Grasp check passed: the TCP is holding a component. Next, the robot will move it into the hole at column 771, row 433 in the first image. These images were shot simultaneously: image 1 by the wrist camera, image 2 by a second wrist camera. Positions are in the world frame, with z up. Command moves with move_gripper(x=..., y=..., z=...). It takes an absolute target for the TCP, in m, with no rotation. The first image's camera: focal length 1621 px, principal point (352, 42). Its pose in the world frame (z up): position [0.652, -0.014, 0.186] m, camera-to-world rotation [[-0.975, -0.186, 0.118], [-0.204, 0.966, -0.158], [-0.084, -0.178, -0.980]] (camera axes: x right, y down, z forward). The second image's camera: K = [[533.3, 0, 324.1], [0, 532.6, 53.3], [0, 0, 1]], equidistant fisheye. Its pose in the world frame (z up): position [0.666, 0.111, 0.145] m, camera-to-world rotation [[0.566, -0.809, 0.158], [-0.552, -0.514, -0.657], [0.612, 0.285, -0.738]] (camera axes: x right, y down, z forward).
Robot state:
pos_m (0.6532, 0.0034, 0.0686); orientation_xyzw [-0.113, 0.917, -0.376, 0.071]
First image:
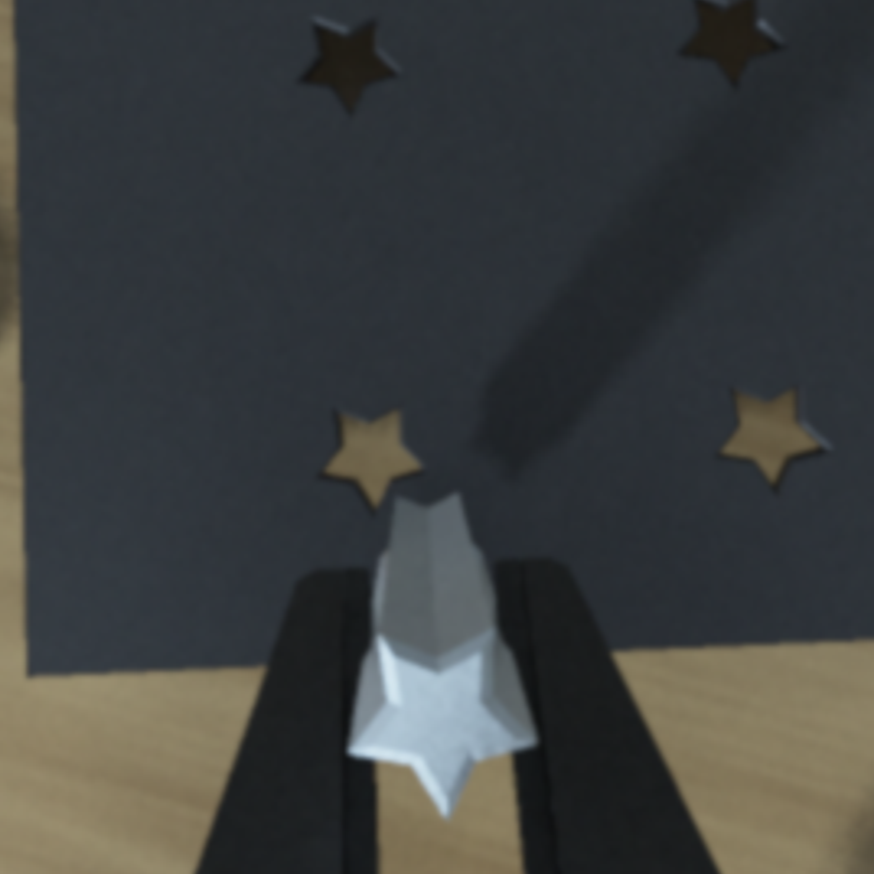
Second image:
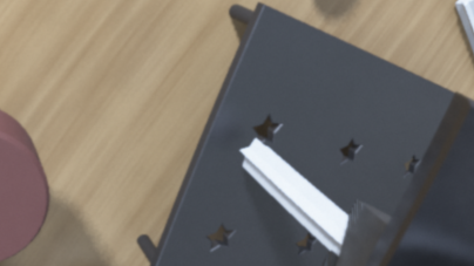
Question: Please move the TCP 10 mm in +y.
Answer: move_gripper(x=0.6532, y=0.0134, z=0.0686)
